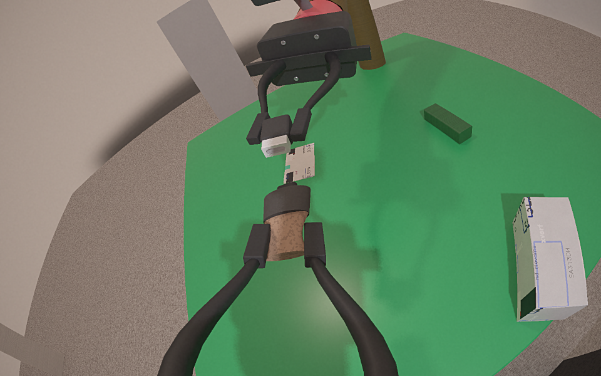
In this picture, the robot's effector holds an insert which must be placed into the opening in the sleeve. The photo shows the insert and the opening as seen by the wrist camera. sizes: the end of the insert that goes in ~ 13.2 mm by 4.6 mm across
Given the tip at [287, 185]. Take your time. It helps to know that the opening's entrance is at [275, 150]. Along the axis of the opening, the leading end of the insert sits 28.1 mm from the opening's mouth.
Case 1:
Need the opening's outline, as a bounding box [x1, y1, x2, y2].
[266, 146, 285, 154]

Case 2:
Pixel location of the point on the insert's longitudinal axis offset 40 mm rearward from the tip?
[284, 248]

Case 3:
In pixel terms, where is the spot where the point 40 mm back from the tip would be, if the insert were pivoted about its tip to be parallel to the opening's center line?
[286, 248]

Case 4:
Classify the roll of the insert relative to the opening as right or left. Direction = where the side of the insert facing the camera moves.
left

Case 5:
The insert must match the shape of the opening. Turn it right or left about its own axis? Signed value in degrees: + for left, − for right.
-12

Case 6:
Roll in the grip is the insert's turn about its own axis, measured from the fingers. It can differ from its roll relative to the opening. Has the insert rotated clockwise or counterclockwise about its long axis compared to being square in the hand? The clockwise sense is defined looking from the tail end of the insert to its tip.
counterclockwise

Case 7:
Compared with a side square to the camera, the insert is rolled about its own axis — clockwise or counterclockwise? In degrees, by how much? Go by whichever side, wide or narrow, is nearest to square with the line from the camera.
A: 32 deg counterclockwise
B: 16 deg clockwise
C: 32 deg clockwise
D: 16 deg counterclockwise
A

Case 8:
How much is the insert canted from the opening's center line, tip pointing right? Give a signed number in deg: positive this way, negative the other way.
2

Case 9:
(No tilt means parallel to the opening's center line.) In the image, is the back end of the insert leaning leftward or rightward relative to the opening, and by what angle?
Leftward, 2°
